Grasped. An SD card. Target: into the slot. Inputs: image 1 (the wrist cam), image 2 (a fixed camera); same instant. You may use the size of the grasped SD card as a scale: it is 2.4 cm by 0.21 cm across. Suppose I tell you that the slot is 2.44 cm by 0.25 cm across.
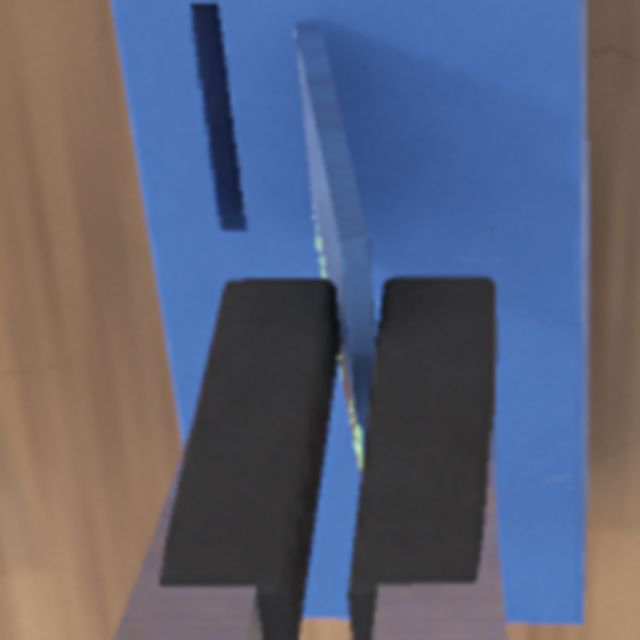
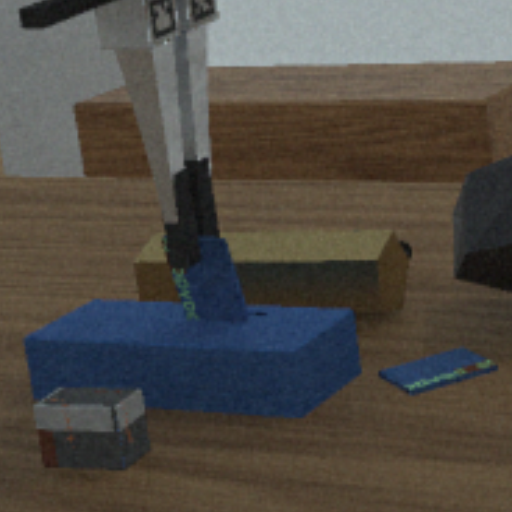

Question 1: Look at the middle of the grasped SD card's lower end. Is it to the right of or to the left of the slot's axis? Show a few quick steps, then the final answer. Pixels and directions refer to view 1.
Leading end at (317, 137), slot at (219, 122)
Gap along the axis ≈ 0.5 mm
Pushed straight in, it lands at (318, 134)
Its miss has a component of 97.9 px right
Scale that way ≈ 11.38 px/mm
Offset = 97.9 / 11.38 = 8.6 mm
So: right

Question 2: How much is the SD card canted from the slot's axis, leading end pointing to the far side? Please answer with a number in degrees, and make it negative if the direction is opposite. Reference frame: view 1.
5

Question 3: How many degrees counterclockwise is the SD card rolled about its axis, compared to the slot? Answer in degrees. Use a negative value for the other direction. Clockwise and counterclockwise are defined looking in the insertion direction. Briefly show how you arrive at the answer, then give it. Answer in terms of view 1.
Across its leading end, its midline runs from (305, 138) to (329, 135)
Matched to the slot, that would run from (305, 138) to (329, 135)
So it's rolled about 0°
So: 0
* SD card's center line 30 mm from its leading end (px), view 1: (362, 351)
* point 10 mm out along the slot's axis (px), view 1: (197, 189)
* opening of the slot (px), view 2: (235, 312)
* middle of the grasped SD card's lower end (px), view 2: (218, 319)
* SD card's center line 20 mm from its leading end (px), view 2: (202, 269)
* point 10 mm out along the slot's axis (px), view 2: (231, 284)
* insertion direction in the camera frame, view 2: [0.11, 0.97, 0.20]
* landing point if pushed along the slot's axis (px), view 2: (218, 320)

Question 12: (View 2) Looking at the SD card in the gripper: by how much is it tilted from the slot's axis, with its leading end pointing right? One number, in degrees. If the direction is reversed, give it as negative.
8
